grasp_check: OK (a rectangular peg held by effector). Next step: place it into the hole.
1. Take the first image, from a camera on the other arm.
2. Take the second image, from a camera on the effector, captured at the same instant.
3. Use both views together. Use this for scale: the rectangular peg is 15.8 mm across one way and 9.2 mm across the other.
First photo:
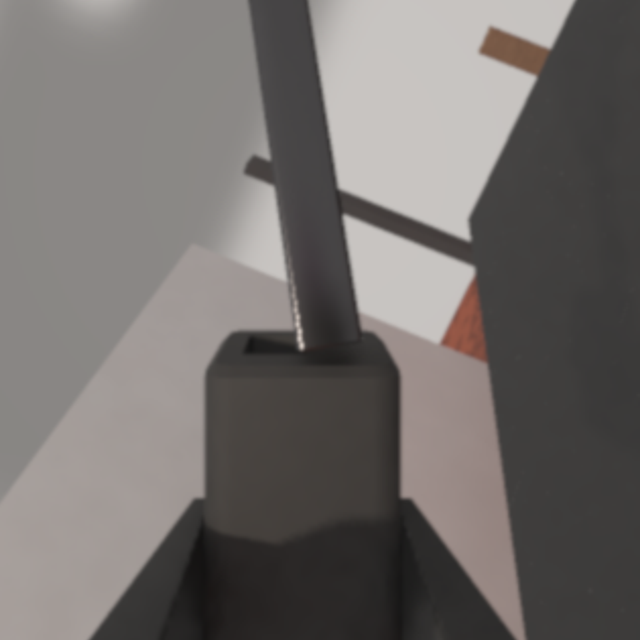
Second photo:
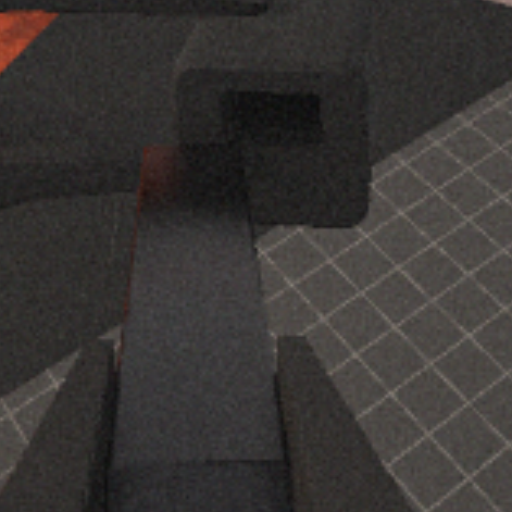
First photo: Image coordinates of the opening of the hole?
(275, 344)

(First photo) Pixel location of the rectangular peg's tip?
(329, 346)

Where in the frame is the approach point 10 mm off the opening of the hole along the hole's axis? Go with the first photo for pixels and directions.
(275, 282)

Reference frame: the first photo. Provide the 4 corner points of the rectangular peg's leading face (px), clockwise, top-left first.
(297, 351), (300, 351), (358, 342), (364, 341)

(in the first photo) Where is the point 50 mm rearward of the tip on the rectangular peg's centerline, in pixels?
(282, 32)

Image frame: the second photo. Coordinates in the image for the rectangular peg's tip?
(192, 172)

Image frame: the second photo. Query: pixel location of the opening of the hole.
(271, 121)

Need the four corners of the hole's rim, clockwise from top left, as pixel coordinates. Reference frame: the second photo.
(219, 90), (321, 93), (322, 152), (221, 147)

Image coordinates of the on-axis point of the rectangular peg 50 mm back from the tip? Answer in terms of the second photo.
(194, 298)

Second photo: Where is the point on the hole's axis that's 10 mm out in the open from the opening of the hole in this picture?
(263, 147)

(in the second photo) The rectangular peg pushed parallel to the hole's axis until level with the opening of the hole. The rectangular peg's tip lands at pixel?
(194, 166)

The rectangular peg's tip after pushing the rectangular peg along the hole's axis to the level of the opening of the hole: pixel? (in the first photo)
(329, 361)

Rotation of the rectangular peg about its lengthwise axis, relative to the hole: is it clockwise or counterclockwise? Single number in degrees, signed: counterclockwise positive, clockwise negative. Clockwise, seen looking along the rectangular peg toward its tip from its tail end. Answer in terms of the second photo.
0

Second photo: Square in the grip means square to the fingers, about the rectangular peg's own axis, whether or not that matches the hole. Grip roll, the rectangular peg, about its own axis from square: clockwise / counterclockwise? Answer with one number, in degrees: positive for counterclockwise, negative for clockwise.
0

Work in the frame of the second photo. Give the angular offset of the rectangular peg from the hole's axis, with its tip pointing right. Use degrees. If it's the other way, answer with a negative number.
-7

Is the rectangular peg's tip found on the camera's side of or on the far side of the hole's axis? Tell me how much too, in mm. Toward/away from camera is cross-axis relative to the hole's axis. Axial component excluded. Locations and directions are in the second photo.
far side, 12 mm

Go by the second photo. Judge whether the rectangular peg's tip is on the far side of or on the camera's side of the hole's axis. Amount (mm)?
far side, 12 mm

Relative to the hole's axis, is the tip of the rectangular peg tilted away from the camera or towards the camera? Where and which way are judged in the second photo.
away

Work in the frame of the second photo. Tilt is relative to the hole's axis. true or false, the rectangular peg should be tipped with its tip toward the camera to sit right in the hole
true
